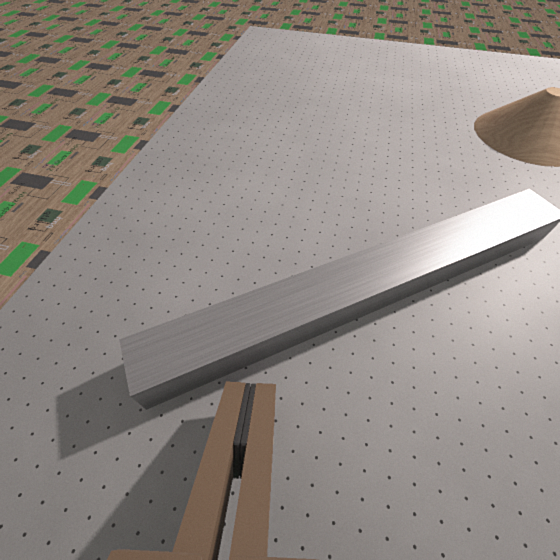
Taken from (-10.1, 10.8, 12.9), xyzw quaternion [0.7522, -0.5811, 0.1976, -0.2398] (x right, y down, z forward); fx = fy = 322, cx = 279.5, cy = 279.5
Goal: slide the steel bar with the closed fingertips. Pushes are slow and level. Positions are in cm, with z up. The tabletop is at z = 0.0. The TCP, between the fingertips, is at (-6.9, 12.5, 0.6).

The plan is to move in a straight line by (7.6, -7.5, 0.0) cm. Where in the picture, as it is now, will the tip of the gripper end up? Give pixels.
(447, 279)

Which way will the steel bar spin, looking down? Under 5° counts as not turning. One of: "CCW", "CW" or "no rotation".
no rotation
